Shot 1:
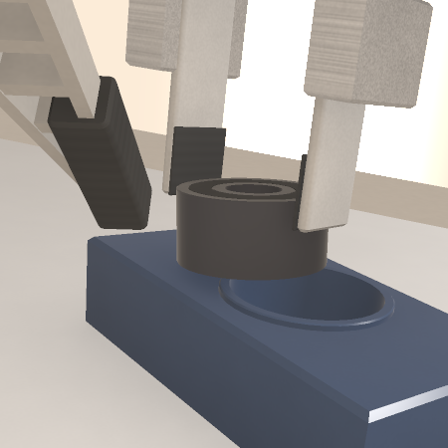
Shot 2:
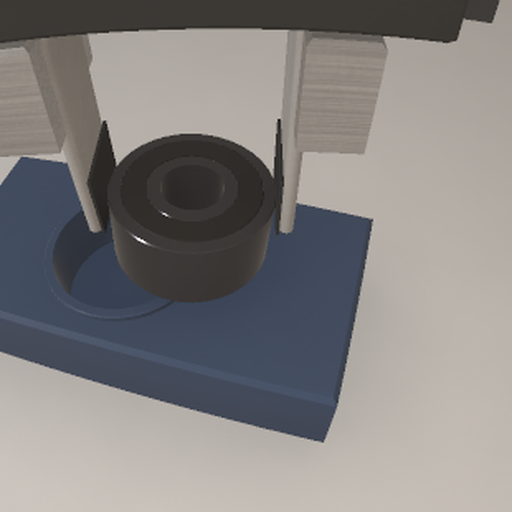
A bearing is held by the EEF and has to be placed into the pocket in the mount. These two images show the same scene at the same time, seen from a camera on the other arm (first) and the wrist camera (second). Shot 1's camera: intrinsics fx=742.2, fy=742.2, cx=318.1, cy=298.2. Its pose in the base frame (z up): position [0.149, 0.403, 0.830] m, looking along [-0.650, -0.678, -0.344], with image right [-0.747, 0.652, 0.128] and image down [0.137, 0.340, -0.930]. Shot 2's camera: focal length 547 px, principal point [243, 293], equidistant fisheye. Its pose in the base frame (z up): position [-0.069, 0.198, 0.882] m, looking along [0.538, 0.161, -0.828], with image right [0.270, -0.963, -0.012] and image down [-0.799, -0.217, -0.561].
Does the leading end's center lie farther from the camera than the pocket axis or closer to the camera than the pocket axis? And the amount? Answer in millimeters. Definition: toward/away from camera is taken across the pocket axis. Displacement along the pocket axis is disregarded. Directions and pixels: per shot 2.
5.4 mm closer
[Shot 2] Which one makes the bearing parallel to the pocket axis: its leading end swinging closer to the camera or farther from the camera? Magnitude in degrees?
2° closer
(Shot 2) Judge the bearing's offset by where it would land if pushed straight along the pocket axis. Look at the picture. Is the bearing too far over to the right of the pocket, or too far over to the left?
right
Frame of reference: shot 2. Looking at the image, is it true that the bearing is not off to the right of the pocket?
No
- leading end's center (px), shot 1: [252, 260]
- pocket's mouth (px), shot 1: [307, 289]
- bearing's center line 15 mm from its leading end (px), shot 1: [253, 208]
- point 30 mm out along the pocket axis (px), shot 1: [321, 183]
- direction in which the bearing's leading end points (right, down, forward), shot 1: [-0.04, 0.96, 0.29]
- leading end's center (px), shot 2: [190, 238]
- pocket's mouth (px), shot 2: [123, 245]
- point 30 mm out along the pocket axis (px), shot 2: [102, 170]
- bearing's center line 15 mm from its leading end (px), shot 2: [191, 202]
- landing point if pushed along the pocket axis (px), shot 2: [191, 245]
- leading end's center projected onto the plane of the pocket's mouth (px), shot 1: [251, 269]
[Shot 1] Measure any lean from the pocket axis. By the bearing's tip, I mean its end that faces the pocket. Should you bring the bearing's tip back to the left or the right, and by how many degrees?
The left, 5°
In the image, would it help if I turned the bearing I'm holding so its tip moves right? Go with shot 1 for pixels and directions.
No
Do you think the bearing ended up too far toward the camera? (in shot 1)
No
